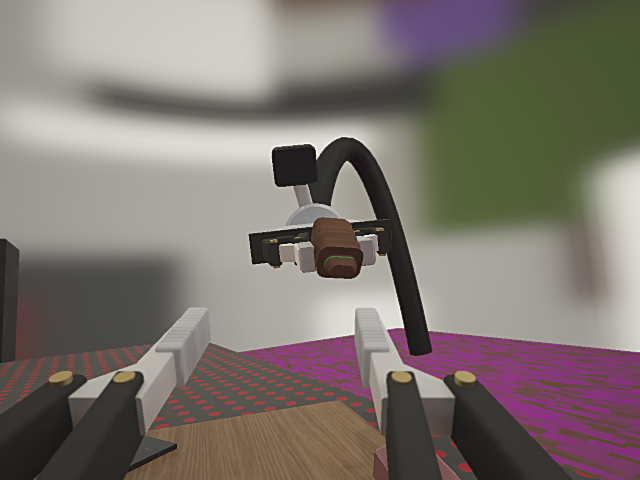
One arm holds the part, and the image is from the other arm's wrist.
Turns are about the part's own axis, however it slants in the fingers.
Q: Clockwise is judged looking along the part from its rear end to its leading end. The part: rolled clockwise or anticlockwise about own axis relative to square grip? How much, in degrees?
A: Anticlockwise, 11°
